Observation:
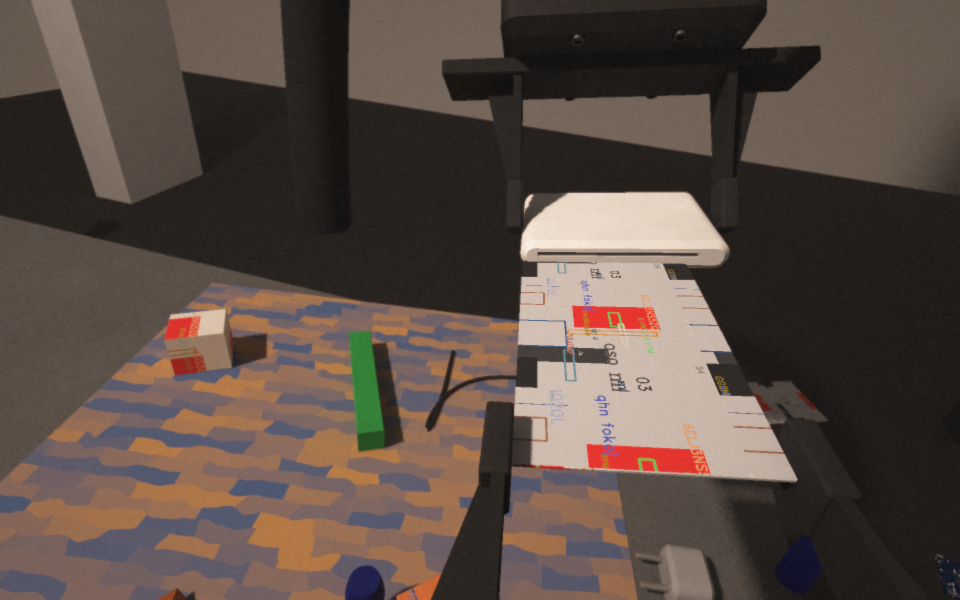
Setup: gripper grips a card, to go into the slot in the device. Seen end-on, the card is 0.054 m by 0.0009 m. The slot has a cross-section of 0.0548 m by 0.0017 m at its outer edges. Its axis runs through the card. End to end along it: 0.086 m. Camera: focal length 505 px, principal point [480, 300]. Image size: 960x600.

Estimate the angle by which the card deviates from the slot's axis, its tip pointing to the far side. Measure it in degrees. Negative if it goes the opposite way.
-1
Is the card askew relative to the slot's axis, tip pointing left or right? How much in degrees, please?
0°
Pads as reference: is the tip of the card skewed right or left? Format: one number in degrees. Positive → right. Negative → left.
0
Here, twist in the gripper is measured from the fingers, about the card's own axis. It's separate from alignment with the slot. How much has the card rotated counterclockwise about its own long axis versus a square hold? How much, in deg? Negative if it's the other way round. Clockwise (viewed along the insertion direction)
1
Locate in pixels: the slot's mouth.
[616, 254]
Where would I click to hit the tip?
[602, 263]
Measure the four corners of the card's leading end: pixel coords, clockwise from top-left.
[526, 260], [681, 263], [681, 265], [526, 263]
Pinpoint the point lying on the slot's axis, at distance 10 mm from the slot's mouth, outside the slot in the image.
[620, 268]
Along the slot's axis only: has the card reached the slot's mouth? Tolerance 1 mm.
no
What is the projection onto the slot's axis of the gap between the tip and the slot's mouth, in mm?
7 mm
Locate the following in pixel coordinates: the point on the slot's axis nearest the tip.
[619, 263]
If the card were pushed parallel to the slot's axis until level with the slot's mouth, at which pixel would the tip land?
[600, 254]
